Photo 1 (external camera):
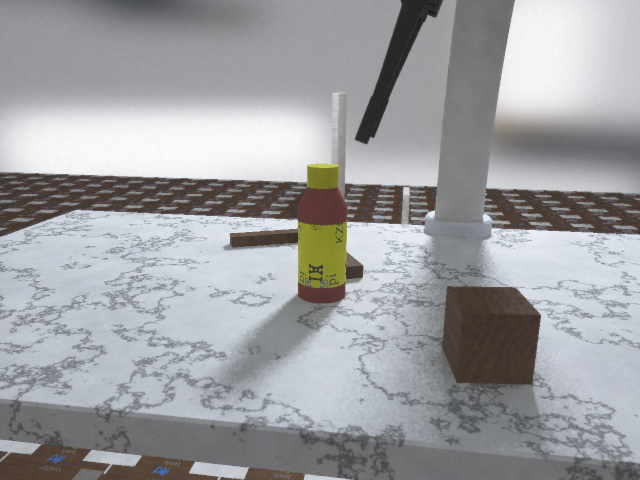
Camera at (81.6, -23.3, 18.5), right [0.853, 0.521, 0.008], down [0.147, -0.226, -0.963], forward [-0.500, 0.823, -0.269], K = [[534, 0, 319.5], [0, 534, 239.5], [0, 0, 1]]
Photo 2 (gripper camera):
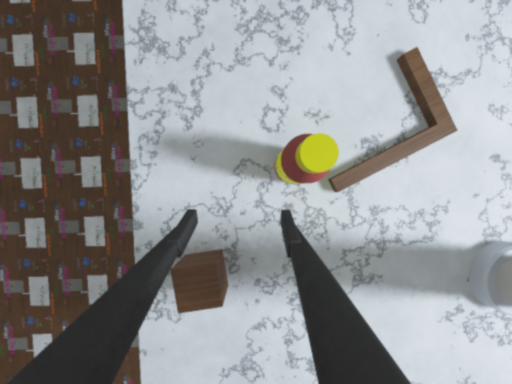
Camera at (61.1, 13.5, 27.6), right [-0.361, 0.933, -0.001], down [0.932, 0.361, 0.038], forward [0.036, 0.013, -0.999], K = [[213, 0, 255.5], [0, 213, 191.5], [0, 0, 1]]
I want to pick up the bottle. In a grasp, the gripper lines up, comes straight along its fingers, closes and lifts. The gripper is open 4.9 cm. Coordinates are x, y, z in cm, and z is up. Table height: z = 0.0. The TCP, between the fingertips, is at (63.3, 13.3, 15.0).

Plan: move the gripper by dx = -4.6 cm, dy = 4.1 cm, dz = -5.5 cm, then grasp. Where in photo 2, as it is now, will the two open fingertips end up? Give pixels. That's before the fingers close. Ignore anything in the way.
(280, 173) and (338, 173)

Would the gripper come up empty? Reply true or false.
true

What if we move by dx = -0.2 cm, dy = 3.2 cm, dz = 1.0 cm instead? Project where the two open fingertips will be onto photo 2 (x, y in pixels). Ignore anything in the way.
(249, 236) and (339, 236)

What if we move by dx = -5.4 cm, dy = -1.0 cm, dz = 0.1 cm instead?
(213, 123) and (298, 123)
